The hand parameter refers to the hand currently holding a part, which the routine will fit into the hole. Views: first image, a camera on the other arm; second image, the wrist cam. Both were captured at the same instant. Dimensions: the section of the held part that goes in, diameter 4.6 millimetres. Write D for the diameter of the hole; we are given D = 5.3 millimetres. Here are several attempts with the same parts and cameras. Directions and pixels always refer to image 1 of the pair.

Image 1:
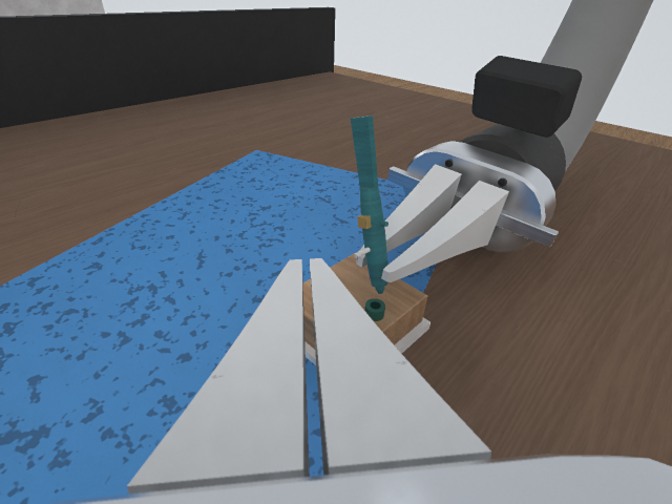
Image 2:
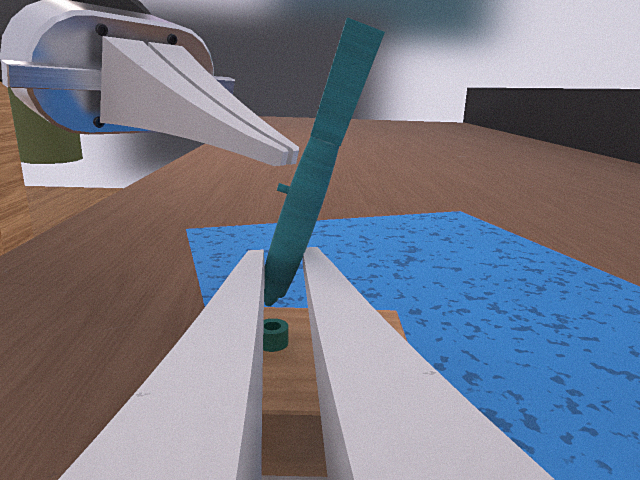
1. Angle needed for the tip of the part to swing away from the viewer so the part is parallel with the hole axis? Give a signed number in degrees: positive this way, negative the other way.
13
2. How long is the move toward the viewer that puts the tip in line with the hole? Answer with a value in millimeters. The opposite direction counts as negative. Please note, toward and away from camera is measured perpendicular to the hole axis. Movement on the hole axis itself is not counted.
0.4
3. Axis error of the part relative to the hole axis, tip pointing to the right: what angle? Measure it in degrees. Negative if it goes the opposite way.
12
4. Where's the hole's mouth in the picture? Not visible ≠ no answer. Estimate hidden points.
(375,305)

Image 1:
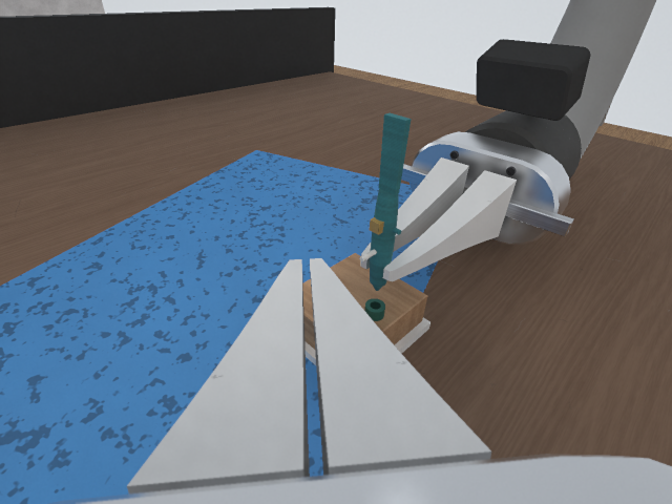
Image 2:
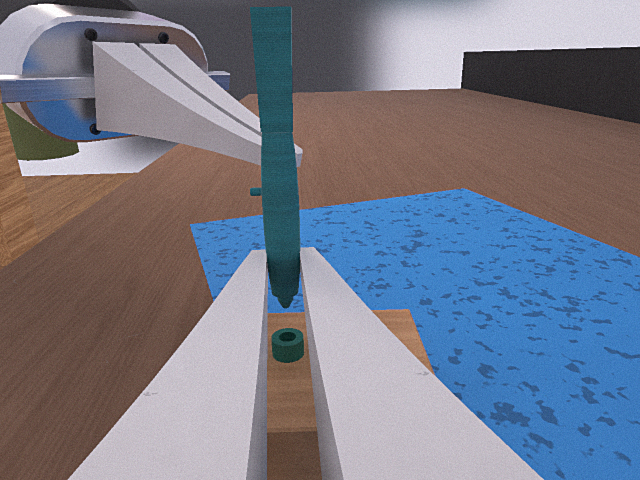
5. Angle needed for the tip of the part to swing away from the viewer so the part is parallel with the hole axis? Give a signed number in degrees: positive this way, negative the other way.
0
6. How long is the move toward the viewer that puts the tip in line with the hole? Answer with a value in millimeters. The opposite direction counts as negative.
-0.1
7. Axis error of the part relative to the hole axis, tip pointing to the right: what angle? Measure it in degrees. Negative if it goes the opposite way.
0
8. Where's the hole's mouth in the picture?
(375,305)
